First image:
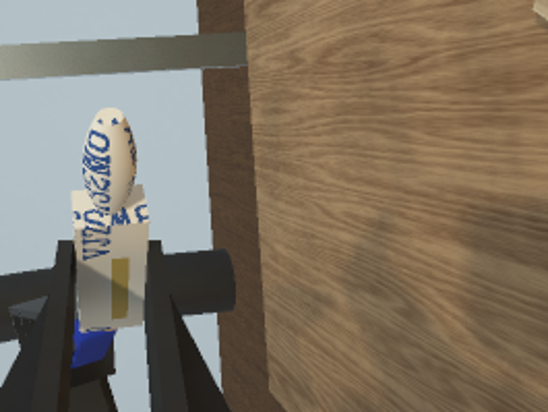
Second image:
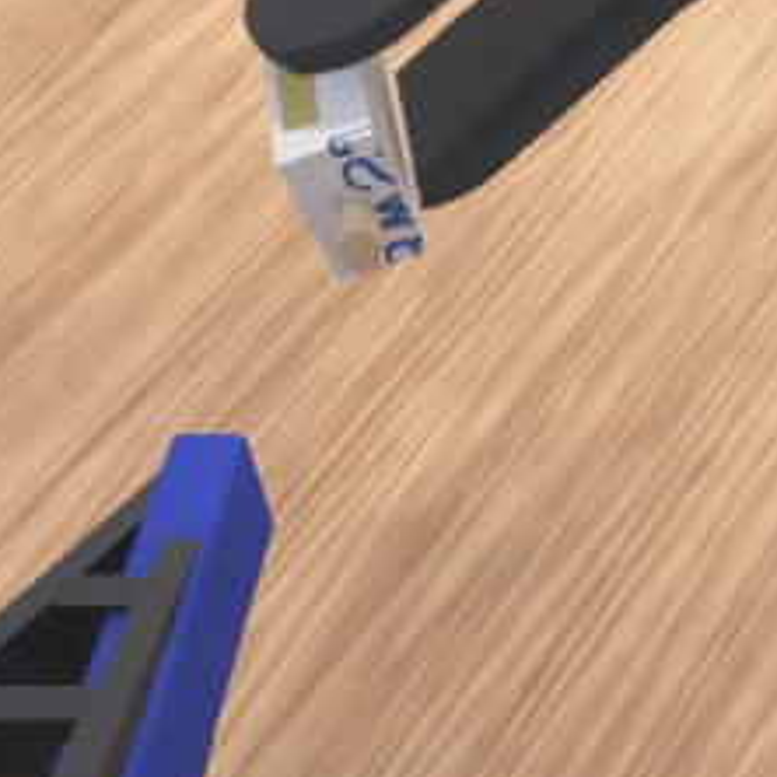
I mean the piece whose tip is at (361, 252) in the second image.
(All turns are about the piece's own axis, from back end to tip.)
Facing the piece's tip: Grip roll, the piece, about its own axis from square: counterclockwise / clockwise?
Clockwise
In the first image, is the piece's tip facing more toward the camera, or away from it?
Away
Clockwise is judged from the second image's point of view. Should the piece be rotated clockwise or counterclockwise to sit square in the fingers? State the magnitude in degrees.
Counterclockwise, 6.9°
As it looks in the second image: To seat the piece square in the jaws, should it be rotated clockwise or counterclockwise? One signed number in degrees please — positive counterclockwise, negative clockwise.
6.9
